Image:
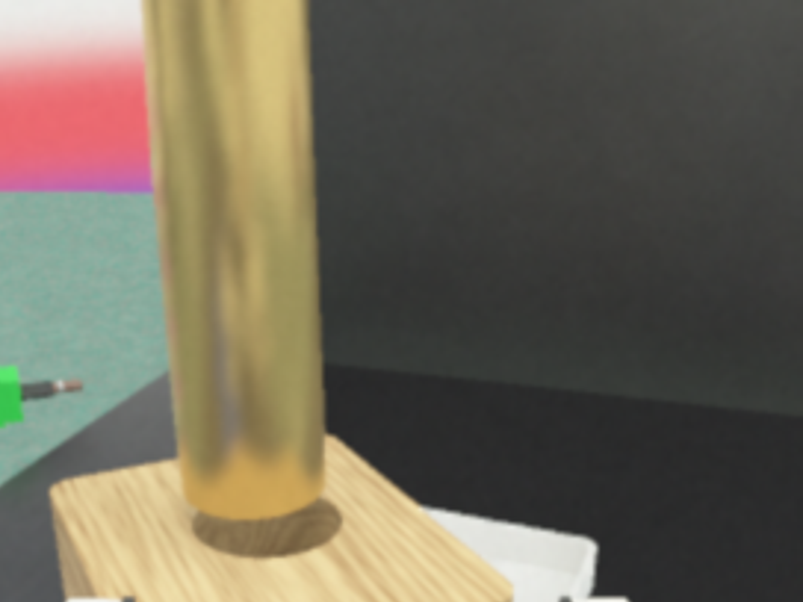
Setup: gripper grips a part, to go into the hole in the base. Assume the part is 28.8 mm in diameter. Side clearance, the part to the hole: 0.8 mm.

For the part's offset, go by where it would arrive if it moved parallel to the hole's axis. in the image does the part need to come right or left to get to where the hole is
right
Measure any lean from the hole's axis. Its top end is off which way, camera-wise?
Toward the camera.
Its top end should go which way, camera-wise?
Away from the camera.
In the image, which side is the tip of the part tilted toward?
Right
